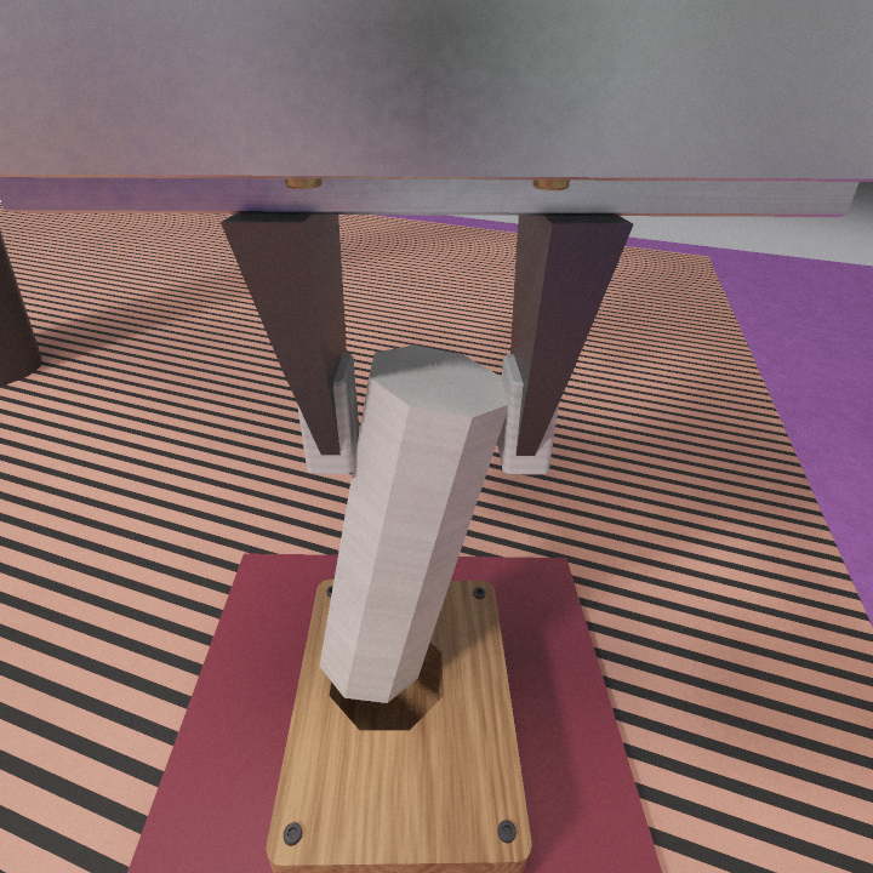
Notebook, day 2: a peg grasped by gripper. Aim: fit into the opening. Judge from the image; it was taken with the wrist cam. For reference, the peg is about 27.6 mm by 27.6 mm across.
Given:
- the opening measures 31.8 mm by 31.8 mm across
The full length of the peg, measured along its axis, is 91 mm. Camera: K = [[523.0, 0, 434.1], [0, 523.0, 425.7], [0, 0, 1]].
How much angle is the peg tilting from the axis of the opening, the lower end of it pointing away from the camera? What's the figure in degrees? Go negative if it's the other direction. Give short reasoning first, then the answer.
If it were straight, the peg would be seen about 33° from end-on
It's seen about 35° from end-on
Its upper end leans 35 - 33 = 2° away from the camera, so its lower end points toward the camera
Answer: -2
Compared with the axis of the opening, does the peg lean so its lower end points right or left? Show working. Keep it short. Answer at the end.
Lower end at x=371, y=654
50 mm back along its center line: x=402, y=526
If it were straight, that would be at x=366, y=529
The difference has a component of 36.5 px right
At about 4.23 px/mm, that's 36.5 / 4.23 = 8.6 mm
Its upper end leans asin(8.6 / 50) = 10° that way, so its lower end points left
Answer: Left
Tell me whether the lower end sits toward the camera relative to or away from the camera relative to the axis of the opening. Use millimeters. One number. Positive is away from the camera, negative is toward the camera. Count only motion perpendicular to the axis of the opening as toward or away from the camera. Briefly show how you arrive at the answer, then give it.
Lower end at x=371, y=654, opening at x=387, y=673
Gap along the axis ≈ 4.8 mm
Pushed straight in, it lands at x=371, y=663
Its miss has a component of 10.8 px away from the camera
Scale that way ≈ 3.23 px/mm
Offset = 10.8 / 3.23 = 3.3 mm
Answer: +3.3
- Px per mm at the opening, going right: 3.5
